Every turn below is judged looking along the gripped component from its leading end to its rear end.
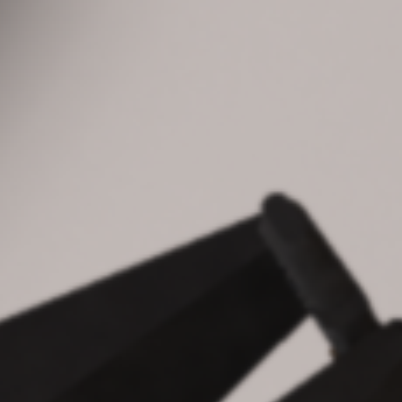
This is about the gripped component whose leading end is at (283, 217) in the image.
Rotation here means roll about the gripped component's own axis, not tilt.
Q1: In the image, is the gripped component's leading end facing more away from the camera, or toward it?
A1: toward
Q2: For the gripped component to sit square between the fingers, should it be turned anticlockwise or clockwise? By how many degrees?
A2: anticlockwise, 8°
